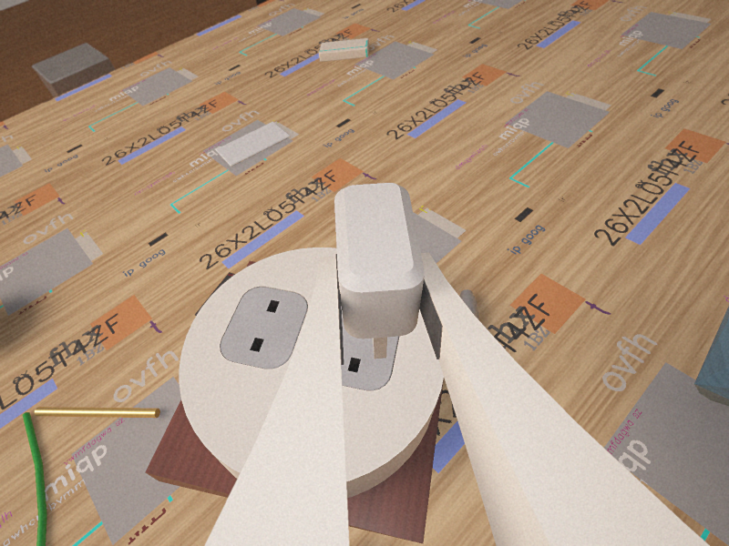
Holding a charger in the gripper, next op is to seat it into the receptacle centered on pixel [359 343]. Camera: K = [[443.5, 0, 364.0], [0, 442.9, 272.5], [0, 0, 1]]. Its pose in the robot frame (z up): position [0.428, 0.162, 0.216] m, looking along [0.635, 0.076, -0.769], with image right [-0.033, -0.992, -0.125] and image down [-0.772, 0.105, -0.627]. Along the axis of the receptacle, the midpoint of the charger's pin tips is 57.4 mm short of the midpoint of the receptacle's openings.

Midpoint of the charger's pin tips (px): (376, 320)
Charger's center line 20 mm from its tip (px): (376, 286)
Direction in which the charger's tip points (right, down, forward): [0.02, 0.61, 0.79]
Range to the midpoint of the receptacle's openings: 21.1 cm
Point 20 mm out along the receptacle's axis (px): (359, 321)
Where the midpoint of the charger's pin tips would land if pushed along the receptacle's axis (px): (373, 389)
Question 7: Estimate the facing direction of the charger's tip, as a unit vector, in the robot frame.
[0.03, 0.10, -0.99]
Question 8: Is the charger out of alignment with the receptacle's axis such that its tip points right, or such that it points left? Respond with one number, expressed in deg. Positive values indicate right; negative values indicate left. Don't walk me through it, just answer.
1.3
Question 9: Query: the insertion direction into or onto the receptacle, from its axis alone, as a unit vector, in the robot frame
[0.03, 0.13, -0.99]
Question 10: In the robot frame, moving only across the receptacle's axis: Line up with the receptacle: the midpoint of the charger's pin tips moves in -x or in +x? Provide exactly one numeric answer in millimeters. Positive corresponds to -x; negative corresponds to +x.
-22.6
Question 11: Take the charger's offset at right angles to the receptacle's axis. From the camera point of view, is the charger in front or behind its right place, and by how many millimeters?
In front, 22.4 mm
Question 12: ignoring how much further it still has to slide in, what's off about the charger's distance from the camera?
it's too close
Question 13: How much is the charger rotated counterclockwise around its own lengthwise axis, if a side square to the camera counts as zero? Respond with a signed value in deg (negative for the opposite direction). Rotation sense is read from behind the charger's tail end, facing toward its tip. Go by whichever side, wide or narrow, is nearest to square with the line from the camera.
5.3
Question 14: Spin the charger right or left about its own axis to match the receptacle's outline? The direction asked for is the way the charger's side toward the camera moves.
Left
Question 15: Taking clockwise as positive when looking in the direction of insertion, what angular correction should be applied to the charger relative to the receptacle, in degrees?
16.9°
